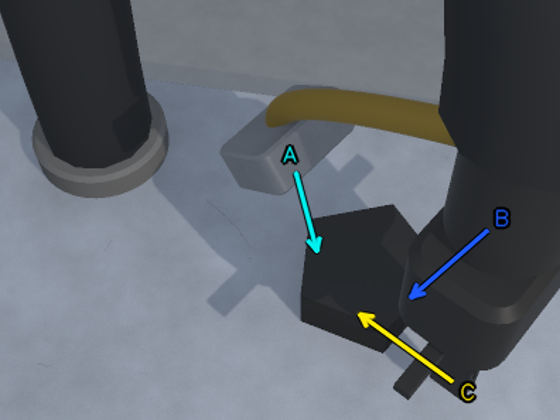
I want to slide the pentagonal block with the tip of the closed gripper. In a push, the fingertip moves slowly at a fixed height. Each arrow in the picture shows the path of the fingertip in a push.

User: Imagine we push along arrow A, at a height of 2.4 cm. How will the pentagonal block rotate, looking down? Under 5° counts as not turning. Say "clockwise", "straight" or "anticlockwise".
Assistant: anticlockwise

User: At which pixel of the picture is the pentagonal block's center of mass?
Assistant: (365, 275)

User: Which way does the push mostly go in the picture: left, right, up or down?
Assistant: down

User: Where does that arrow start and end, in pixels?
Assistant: From (296, 173) to (316, 250)
